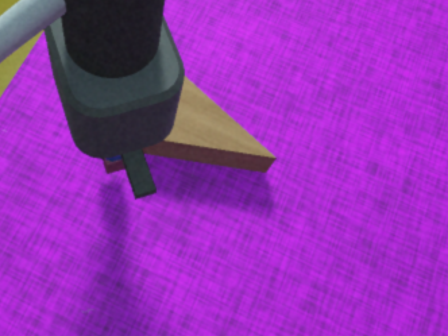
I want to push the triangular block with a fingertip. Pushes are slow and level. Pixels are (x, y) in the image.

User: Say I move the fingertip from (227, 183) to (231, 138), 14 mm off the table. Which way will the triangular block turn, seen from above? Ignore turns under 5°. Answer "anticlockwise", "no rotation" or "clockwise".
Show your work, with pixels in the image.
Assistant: In the image, it goes mostly up.
The center of mass is at (192, 127).
The push's line passes right of the center of mass.
Pushing up, right of the center of mass, turns it counterclockwise.
Answer: anticlockwise
